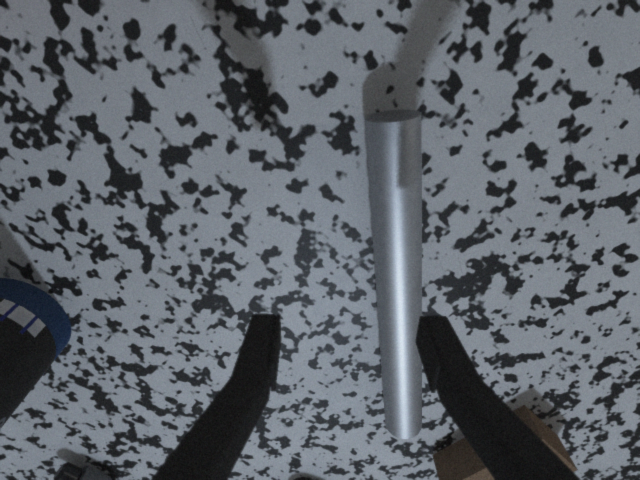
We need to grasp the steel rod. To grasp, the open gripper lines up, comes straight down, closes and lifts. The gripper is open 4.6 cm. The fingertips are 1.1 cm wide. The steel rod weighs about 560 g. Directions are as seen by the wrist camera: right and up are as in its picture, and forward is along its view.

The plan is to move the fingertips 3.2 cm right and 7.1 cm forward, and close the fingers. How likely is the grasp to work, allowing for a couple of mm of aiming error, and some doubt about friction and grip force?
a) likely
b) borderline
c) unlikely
a

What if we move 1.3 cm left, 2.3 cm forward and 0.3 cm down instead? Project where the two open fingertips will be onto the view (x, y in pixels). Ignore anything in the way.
(253, 321) and (370, 323)

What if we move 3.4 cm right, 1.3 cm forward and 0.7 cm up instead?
(375, 301) and (499, 302)

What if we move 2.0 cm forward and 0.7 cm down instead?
(286, 334) and (404, 336)

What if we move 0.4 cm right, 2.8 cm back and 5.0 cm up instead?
(284, 163) and (456, 166)
